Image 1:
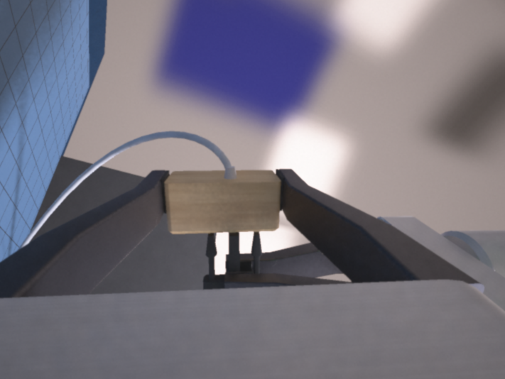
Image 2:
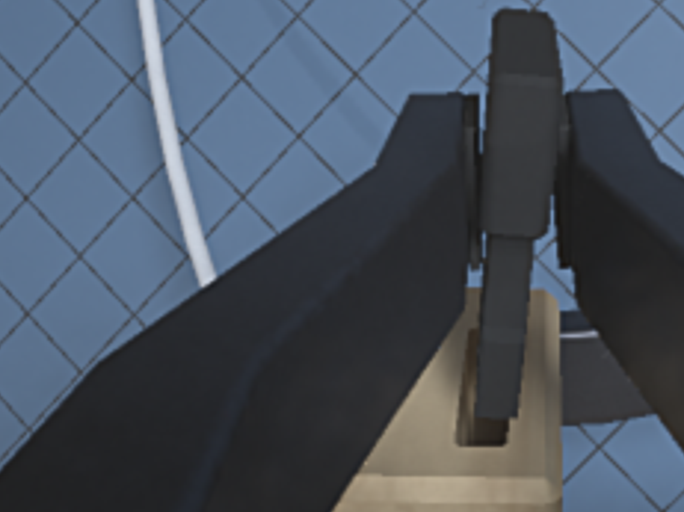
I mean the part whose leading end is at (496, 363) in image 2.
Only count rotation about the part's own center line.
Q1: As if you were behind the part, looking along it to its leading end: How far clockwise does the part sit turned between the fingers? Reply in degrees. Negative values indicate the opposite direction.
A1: 0
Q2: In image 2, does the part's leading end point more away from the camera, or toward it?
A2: Away
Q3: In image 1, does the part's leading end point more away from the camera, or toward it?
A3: Toward
